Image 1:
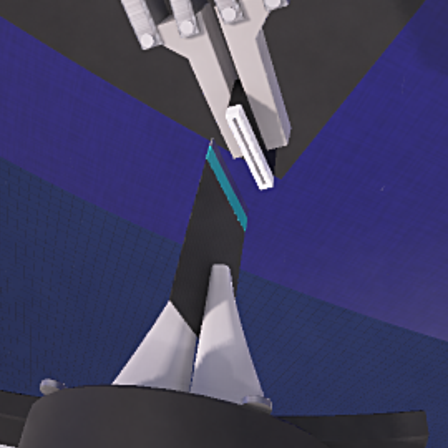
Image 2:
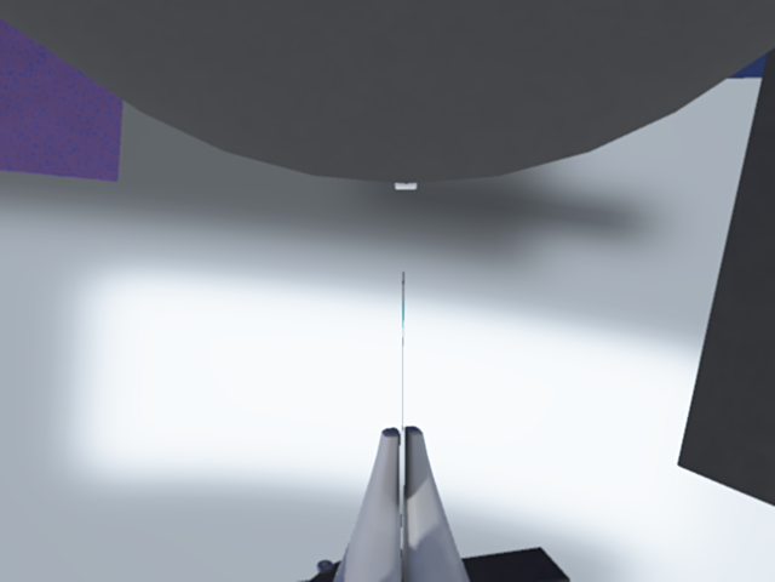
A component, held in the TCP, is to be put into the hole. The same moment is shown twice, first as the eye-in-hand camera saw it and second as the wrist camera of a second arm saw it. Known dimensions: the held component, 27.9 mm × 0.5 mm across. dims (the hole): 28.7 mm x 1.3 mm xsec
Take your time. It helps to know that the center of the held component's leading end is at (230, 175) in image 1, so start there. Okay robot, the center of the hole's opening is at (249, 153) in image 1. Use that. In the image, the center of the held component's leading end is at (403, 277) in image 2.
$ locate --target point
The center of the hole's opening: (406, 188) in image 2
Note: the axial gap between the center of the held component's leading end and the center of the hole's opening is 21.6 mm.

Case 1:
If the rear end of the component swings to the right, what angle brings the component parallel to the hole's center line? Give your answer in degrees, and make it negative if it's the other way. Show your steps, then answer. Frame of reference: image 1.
Tip at (230, 175)
50 mm back along its center line: (204, 308)
If it were straight, that would be at (206, 311)
The difference has a component of 2.4 px to the left
At about 4.37 px/mm, that's 2.4 / 4.37 = 0.5 mm
Its rear end leans asin(0.5 / 50) = 1° that way, so its tip points to the right
=> 1

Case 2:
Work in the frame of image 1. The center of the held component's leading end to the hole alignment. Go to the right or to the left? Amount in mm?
right, 4.7 mm

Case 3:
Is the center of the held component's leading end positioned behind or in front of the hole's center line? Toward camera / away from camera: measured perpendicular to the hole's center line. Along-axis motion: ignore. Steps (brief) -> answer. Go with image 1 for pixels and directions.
Image 1: tip at (230, 175), hole at (249, 153)
Image 2: tip at (403, 277), hole at (406, 188)
Let g be the gap along the axis, d the offset away from image 1's camera, and s the offset to the right in image 1
s ≈ -4.7 mm
In image 1 it looks 7.4 mm out along the axis: 0.6 g + 0.8 d + 0.02 s = 7.4
In image 2 it looks 21.7 mm out along the axis: 1.0 g = 21.7
Solving: g = 21.7 mm, d = -6.9 mm
=> in front

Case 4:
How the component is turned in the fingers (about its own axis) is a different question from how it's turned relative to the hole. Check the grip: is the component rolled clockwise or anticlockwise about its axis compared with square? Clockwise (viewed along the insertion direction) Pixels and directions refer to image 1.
anticlockwise
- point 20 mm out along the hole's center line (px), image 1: (243, 192)
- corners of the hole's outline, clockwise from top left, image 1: (232, 119), (235, 118), (266, 184), (263, 185)
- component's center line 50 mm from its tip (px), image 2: (402, 469)
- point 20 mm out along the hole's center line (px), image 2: (405, 266)
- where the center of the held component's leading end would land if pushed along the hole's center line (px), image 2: (403, 189)
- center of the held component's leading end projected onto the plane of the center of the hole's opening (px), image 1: (239, 134)

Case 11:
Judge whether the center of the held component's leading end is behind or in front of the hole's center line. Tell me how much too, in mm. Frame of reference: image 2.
in front, 8.4 mm

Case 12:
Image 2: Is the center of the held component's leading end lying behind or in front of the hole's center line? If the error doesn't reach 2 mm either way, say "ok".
in front
